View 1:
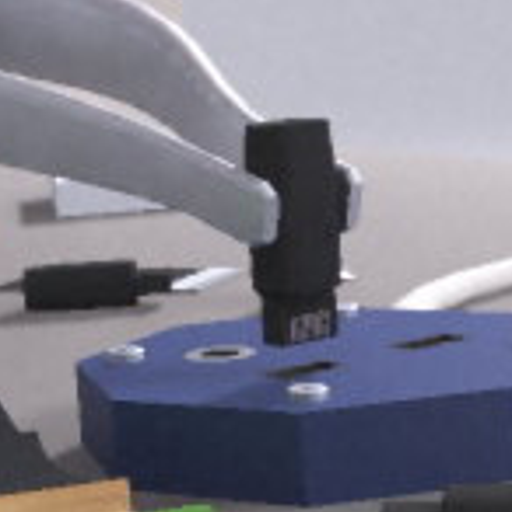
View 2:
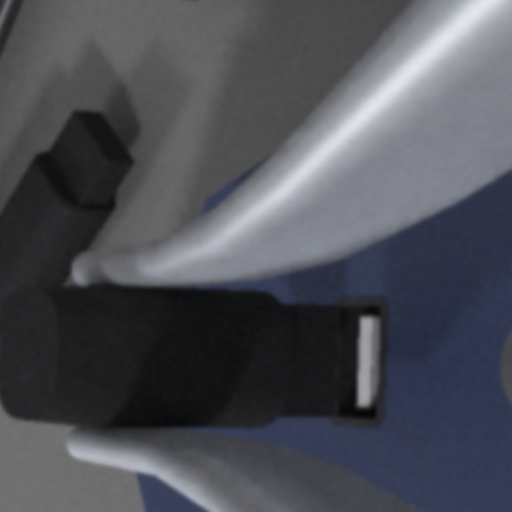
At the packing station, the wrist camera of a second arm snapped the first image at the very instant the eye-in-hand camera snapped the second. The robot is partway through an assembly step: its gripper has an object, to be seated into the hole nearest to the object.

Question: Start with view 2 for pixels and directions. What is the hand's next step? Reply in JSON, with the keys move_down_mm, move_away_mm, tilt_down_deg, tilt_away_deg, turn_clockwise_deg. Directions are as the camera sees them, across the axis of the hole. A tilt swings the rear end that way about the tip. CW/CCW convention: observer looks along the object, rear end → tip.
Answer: {"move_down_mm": 0.0, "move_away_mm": 0.0, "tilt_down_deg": 0, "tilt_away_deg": 0, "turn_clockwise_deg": 0}

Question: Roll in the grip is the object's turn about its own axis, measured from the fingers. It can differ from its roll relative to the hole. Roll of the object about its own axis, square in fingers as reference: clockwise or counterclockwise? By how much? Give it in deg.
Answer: 0°

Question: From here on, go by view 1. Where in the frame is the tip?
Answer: x=301, y=340

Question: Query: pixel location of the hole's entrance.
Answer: x=303, y=370

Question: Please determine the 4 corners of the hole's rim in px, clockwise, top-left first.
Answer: x=263, y=374, x=321, y=361, x=342, y=365, x=283, y=378

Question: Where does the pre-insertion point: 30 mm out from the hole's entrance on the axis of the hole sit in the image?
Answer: x=289, y=160

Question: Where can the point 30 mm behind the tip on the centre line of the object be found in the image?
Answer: x=287, y=130

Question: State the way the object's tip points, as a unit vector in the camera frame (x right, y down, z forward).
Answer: [0.08, 0.99, 0.13]

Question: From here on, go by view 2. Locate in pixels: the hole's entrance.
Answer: x=358, y=361

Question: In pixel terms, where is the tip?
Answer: x=320, y=361

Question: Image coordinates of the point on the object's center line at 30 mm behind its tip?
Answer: x=37, y=354

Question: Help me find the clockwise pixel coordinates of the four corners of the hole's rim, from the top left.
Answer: x=339, y=305, x=380, y=304, x=376, y=420, x=336, y=417

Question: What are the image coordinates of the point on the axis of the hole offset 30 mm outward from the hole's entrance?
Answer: x=80, y=355

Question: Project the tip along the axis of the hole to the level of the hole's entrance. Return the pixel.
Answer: x=358, y=361

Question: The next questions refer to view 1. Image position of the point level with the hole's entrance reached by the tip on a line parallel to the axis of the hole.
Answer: x=303, y=370
